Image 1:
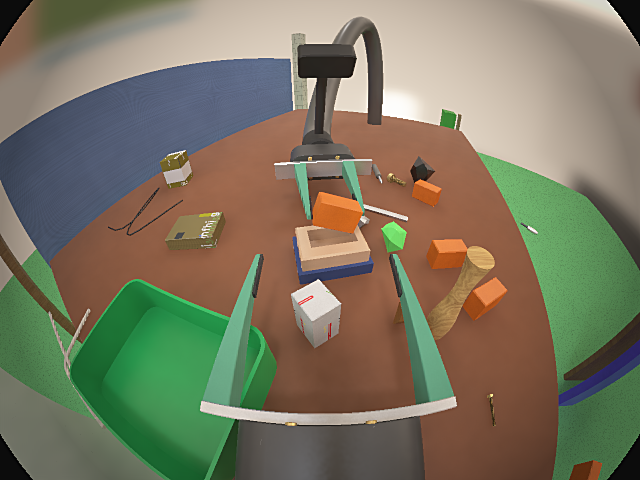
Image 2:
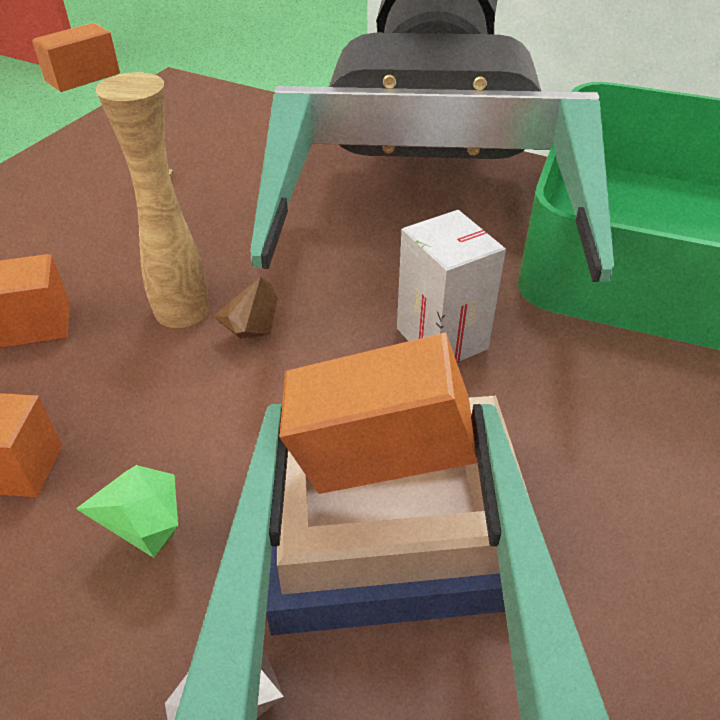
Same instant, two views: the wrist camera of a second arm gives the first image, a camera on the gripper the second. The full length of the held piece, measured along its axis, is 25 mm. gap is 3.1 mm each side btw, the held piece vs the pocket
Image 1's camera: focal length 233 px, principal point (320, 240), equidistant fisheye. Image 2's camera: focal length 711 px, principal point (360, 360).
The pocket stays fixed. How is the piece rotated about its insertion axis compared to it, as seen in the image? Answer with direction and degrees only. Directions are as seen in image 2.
clockwise 6 degrees

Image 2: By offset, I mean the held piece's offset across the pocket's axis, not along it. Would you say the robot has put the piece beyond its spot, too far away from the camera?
No

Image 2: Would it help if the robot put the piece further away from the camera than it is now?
Yes

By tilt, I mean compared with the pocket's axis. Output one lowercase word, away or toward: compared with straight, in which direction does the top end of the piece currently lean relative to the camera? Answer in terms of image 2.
toward

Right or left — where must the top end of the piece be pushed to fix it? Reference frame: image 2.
It must be pushed to the right.
